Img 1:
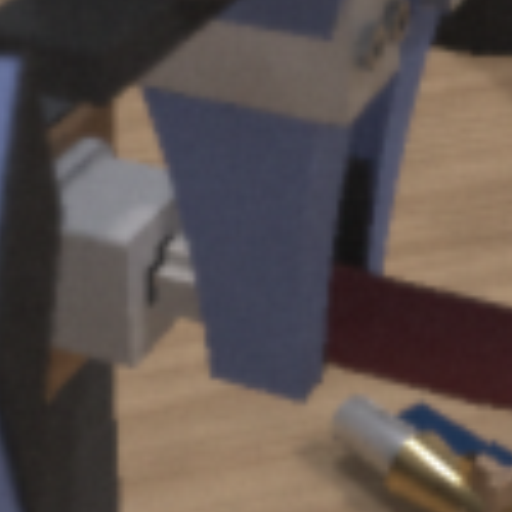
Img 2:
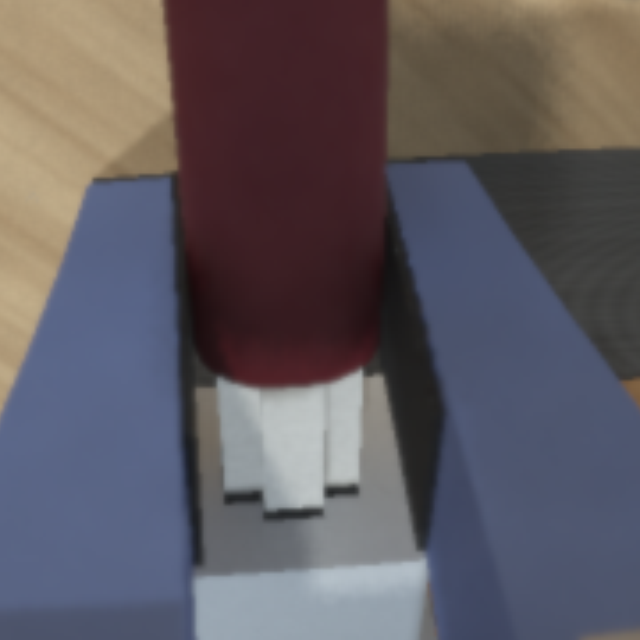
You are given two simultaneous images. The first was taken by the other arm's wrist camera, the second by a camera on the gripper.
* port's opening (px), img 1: (165, 271)
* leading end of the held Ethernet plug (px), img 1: (172, 272)
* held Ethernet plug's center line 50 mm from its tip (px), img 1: (499, 357)
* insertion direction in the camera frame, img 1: [-0.90, -0.22, 0.37]
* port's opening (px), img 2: (288, 470)
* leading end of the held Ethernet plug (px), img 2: (288, 462)
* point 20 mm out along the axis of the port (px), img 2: (286, 300)
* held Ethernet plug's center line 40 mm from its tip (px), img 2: (278, 65)
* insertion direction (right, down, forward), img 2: [0.09, 0.72, 0.68]
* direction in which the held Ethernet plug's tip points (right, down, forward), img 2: [0.09, 0.73, 0.68]
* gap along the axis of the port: 1.1 mm
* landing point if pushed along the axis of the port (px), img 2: (288, 470)
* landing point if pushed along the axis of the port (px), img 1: (165, 271)
